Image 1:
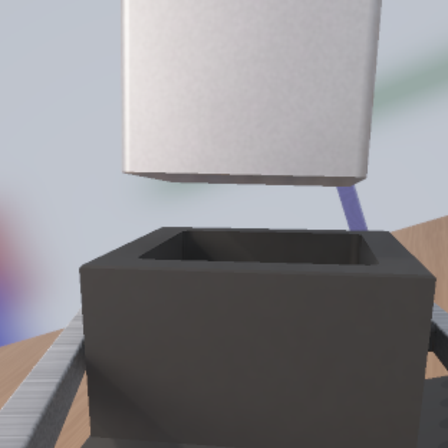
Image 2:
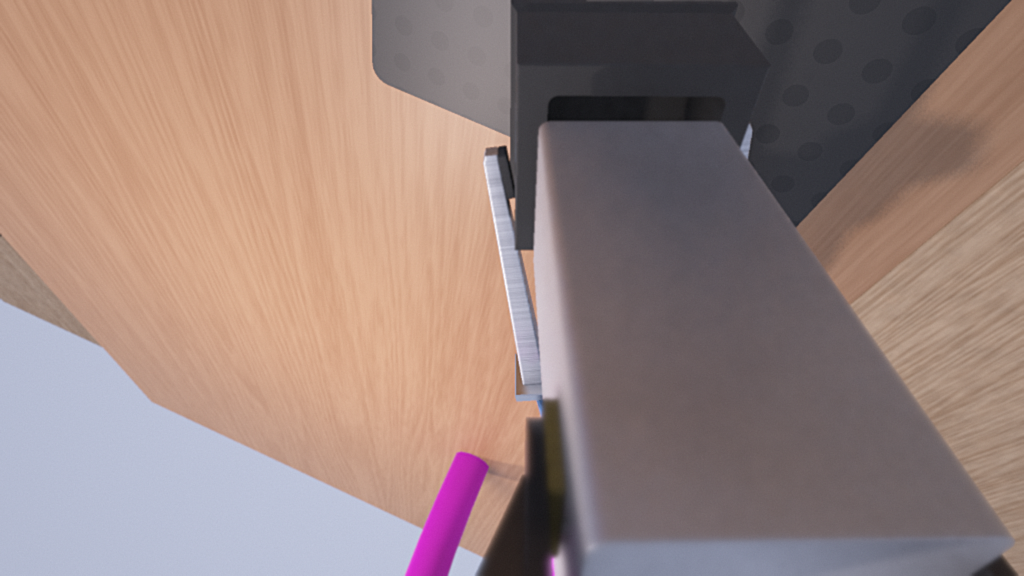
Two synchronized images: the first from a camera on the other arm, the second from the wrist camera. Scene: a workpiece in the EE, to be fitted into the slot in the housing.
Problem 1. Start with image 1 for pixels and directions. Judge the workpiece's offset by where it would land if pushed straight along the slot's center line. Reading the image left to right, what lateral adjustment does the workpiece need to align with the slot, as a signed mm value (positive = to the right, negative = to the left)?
+3 mm

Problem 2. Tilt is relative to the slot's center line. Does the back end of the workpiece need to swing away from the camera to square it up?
No
